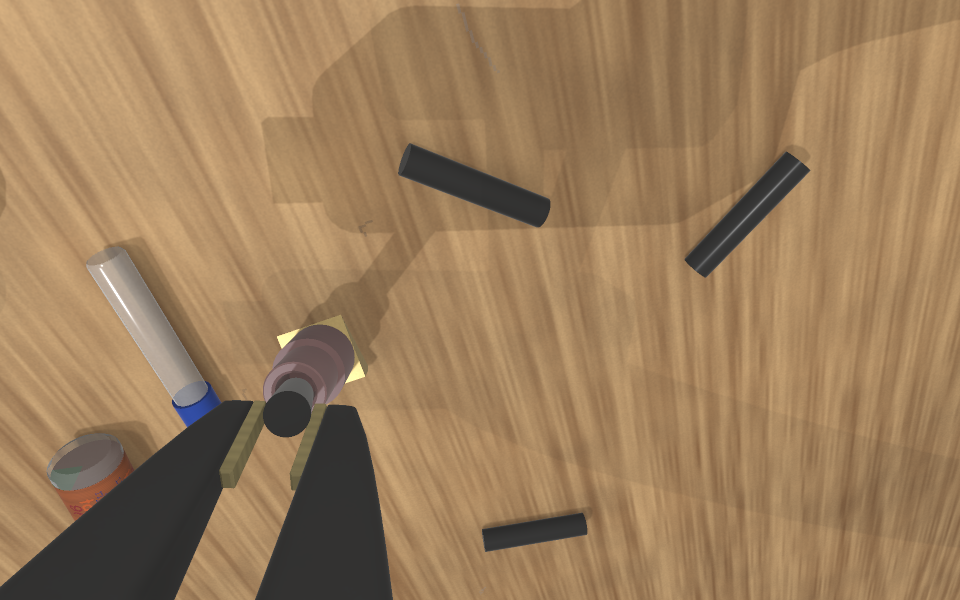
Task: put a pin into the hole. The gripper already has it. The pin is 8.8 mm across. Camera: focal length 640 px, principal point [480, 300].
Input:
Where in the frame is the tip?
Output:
[295, 395]
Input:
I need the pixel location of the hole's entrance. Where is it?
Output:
[294, 392]
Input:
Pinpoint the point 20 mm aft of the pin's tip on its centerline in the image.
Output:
[292, 402]
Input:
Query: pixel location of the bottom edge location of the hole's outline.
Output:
[295, 411]
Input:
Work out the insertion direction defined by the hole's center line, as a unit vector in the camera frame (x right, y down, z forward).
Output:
[-0.03, -0.20, 0.98]
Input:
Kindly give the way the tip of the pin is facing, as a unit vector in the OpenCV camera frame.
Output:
[-0.24, 0.06, 0.97]
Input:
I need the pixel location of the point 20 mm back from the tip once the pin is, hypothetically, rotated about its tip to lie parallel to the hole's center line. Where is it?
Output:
[273, 425]
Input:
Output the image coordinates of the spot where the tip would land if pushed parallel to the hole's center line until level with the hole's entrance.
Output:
[297, 391]
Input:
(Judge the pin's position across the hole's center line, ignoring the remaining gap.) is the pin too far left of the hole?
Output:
no
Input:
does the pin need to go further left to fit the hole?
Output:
yes
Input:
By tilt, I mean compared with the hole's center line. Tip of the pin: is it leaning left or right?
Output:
Left.
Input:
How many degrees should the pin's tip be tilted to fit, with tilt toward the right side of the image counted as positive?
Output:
12°
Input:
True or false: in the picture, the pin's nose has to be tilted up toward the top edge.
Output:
True
